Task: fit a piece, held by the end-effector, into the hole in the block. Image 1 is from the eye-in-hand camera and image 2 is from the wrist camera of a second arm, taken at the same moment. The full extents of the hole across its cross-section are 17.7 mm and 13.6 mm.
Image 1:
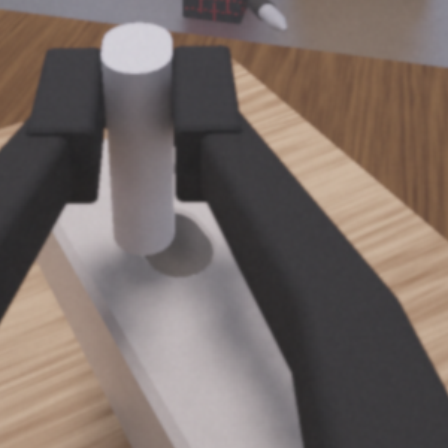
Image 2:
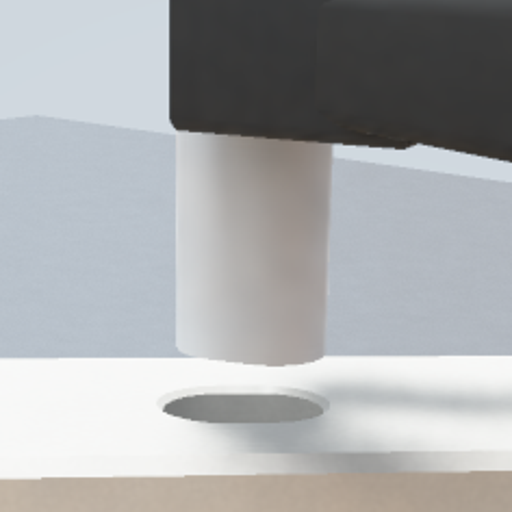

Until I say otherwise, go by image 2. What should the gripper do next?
Twist the piece 29 degrees anticlockwise, as seen from its back end. Move the piece 0.7 mm to the left and 6.5 mm further from the camera. Then slide it straight in.
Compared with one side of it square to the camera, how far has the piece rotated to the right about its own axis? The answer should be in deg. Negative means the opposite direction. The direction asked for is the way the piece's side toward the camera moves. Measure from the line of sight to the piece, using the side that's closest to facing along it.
-22
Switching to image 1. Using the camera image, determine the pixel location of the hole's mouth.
[174, 240]
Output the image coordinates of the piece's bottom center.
[143, 223]
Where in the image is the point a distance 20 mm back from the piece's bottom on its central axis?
[140, 140]
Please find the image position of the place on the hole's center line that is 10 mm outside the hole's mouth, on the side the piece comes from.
[173, 202]
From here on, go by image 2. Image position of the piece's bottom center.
[251, 349]
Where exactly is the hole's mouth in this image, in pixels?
[243, 403]
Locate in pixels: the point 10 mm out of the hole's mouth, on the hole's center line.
[244, 313]
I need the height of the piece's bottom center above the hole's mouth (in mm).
7.7
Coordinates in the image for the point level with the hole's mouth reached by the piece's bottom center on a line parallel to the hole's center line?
[250, 420]
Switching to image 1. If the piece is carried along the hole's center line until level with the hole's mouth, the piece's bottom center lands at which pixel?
[145, 252]
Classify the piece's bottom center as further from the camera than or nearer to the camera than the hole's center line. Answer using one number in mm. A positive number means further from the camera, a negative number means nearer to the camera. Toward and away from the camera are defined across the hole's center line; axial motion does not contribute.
-3.0
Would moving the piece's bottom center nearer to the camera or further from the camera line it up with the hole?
further
